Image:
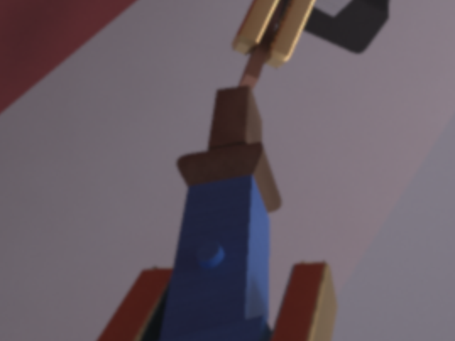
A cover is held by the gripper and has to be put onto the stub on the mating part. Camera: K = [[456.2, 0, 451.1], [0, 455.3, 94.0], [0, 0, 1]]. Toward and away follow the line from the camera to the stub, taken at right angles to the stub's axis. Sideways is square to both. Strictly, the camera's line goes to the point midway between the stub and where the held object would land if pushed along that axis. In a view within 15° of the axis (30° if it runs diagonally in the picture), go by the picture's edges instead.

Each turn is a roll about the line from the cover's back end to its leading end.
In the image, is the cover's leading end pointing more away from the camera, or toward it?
Away

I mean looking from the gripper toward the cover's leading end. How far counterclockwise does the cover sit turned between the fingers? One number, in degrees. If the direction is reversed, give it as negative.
-1
